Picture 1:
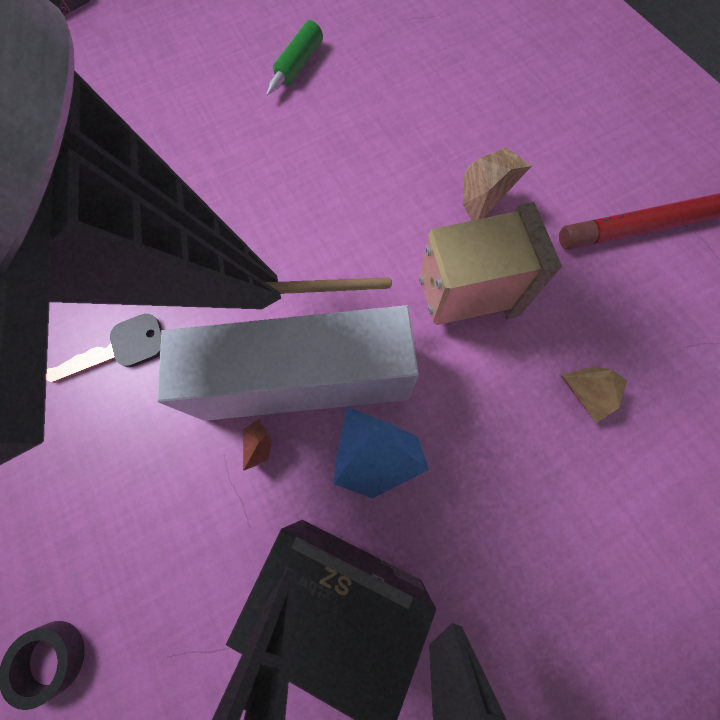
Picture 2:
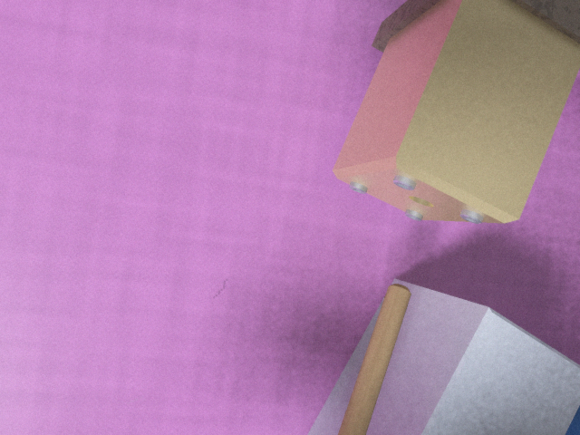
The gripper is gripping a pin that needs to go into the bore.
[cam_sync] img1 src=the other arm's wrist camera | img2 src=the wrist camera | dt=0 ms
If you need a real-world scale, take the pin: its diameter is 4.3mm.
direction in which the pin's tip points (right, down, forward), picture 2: [0.37, -0.87, 0.33]
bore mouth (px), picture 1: (432, 282)
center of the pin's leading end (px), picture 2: (400, 286)
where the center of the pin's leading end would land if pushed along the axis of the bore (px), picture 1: (434, 273)
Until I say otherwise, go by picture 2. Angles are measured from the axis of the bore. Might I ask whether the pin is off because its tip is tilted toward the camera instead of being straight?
No
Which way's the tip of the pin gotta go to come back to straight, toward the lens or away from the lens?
Toward
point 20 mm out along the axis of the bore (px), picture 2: (382, 295)
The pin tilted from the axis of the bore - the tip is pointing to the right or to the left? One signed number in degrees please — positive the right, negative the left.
-4
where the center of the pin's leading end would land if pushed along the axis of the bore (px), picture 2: (436, 200)
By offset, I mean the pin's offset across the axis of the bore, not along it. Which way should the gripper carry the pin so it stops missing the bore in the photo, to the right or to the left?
It should carry it to the left.
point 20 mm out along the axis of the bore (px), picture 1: (383, 293)
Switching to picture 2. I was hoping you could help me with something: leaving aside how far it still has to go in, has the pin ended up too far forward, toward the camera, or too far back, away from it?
forward
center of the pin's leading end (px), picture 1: (390, 282)
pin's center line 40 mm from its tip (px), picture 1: (285, 287)
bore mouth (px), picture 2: (421, 201)
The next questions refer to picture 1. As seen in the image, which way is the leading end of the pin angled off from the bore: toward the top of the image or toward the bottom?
bottom
